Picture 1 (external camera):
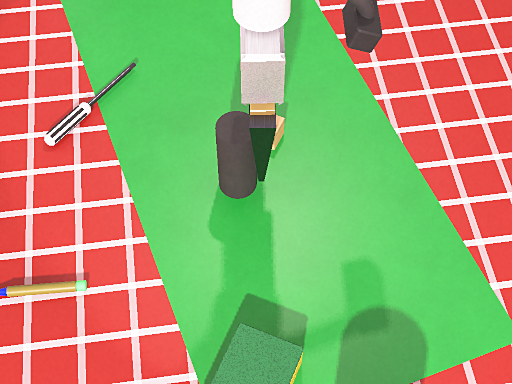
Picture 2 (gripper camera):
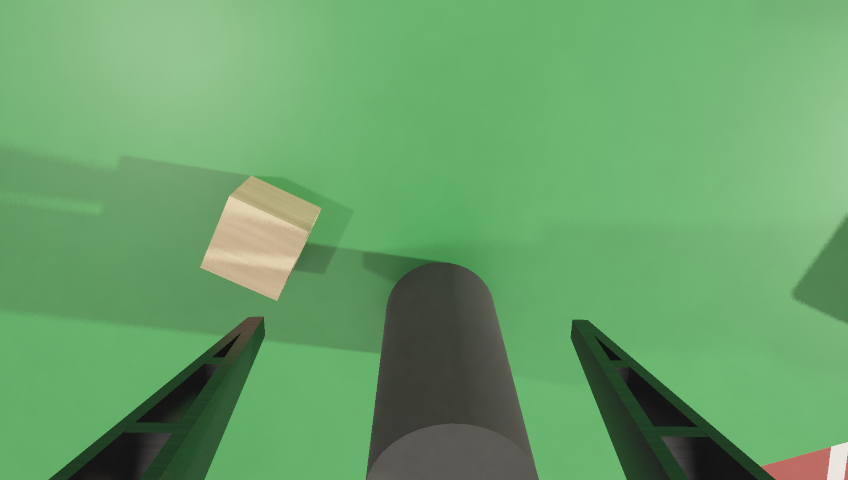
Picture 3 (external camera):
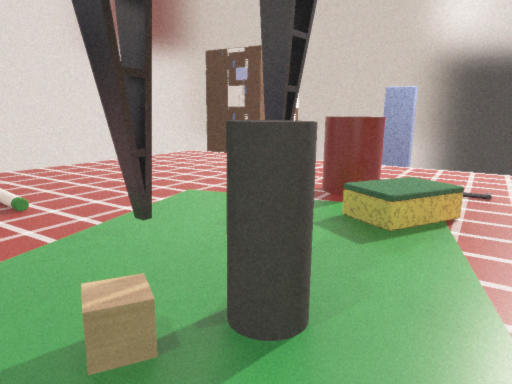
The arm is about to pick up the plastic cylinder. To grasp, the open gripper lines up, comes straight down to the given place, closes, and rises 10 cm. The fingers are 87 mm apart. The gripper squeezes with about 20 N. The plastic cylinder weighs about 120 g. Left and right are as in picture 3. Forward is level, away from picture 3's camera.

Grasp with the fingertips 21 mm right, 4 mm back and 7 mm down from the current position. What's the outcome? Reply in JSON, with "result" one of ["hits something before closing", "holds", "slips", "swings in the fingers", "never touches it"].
{"result": "holds"}
